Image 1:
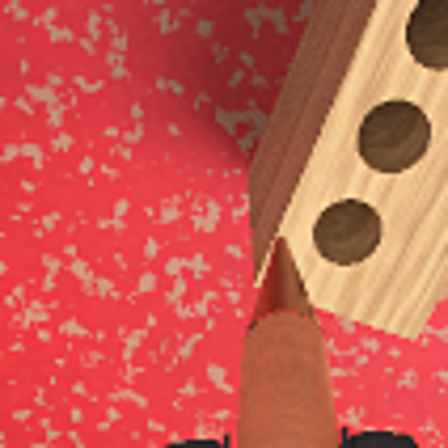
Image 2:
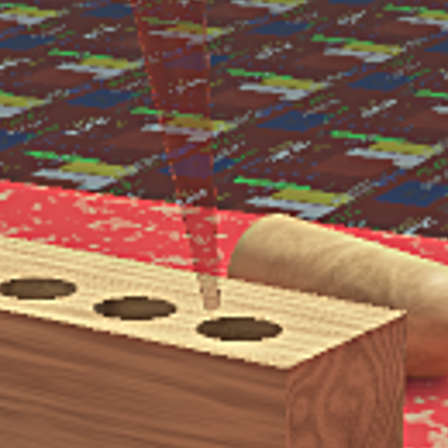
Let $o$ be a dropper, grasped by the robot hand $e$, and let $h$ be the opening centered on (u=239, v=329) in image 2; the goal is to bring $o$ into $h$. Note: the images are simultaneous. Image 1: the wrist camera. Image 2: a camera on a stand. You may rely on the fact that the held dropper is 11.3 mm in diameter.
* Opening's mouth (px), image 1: (347, 233)
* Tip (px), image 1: (281, 242)
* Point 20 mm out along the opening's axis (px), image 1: (359, 283)
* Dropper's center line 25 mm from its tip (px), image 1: (282, 288)
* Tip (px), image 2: (212, 308)
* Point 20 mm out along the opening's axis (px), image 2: (241, 194)
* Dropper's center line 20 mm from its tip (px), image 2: (192, 171)
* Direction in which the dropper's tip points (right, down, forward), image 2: [0.14, 0.93, 0.33]
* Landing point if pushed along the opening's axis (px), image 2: (212, 352)
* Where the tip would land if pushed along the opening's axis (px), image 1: (279, 227)
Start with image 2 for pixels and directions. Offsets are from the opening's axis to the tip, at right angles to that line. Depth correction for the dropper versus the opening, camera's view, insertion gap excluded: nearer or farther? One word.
farther
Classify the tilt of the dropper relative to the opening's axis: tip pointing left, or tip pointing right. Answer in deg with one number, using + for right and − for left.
9
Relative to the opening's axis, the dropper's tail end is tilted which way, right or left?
Left
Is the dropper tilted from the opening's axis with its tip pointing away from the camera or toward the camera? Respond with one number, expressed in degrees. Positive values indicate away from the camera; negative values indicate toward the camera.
1
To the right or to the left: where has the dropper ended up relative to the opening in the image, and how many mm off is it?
To the left, 3.8 mm
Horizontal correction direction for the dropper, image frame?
right
